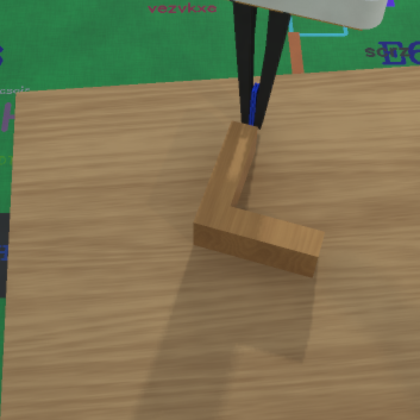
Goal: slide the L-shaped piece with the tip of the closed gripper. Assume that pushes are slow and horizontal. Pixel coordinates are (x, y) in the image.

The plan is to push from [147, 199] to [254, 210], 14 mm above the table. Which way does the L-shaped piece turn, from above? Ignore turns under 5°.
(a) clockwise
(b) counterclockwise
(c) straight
c
